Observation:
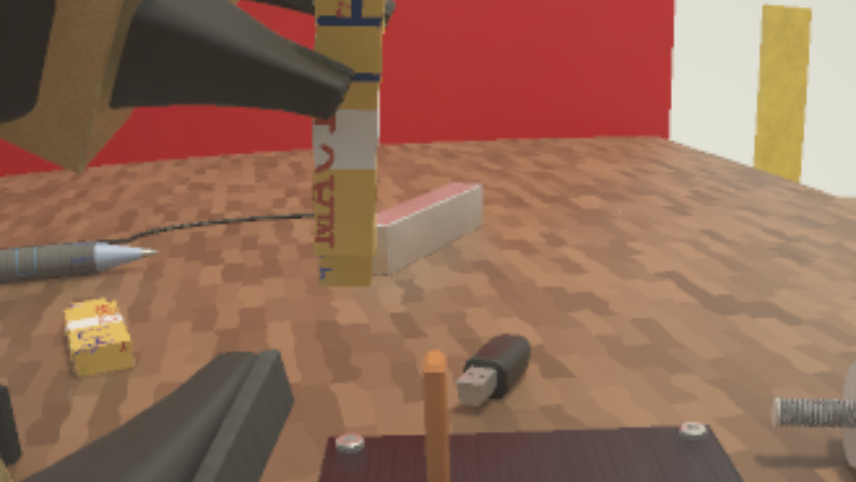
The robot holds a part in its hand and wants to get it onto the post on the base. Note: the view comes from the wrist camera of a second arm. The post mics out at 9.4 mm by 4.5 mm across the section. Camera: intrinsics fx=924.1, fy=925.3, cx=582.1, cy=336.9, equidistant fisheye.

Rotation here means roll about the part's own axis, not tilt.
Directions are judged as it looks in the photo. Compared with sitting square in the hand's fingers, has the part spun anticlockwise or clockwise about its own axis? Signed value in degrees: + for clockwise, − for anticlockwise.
-13
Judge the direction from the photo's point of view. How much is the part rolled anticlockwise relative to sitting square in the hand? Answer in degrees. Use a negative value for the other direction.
+13
